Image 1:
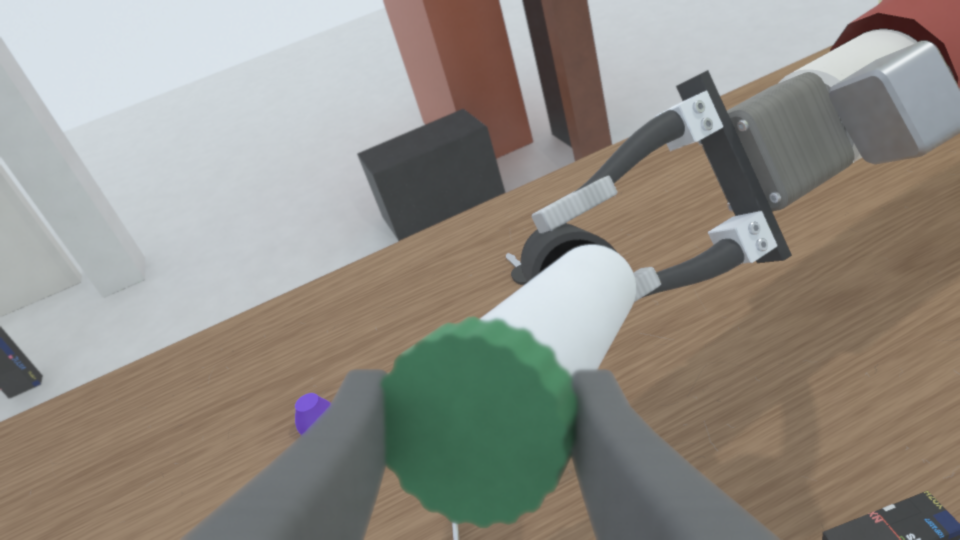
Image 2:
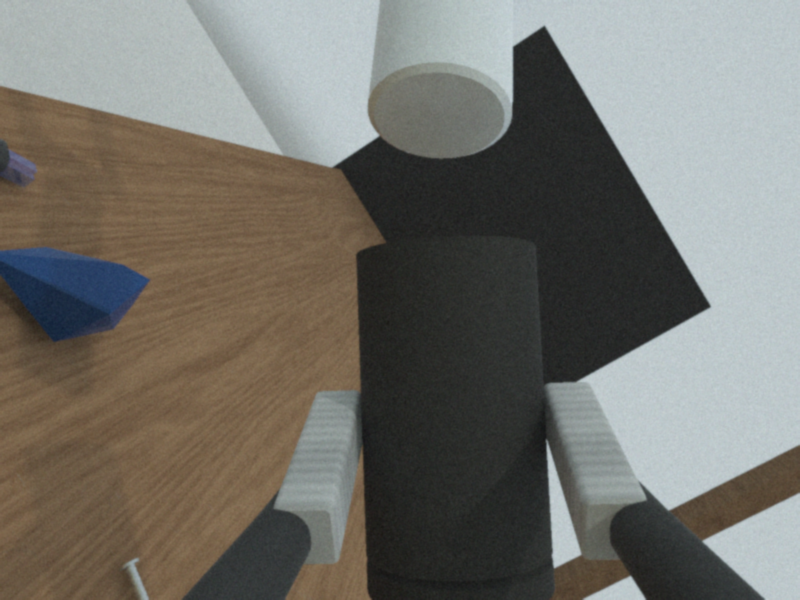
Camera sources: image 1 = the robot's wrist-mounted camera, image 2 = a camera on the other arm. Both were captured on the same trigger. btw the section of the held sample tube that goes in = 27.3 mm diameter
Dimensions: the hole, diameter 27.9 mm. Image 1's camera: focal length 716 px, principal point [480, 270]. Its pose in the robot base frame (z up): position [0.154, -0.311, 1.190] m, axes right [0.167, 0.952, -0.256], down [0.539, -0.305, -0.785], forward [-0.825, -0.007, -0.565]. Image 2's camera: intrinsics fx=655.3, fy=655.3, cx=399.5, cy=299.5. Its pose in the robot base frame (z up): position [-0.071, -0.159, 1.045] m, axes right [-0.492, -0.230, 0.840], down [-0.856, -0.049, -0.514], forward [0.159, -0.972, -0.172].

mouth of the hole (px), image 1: [577, 278]
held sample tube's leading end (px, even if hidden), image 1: [593, 286]
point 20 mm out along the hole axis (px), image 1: [586, 286]
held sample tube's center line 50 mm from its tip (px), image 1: [558, 326]
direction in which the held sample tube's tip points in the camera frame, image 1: [0.32, -0.18, 0.93]
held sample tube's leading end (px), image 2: [438, 119]
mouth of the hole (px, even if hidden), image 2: [445, 252]
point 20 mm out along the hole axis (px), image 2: [440, 148]
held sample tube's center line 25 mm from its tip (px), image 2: [445, 20]
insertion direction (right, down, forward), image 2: [0.04, 1.00, -0.08]
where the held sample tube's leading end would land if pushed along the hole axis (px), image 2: [444, 250]
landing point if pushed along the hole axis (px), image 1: [581, 276]

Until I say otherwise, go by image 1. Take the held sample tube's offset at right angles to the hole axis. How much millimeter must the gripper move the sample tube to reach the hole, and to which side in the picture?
1.4 mm to the left

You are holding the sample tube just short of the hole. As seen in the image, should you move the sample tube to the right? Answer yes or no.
No

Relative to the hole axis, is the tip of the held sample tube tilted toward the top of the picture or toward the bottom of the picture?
up

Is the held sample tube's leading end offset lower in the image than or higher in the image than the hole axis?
higher

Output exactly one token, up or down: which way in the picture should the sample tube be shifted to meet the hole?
down

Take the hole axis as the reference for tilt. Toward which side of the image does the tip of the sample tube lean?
Right

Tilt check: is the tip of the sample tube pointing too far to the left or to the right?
right
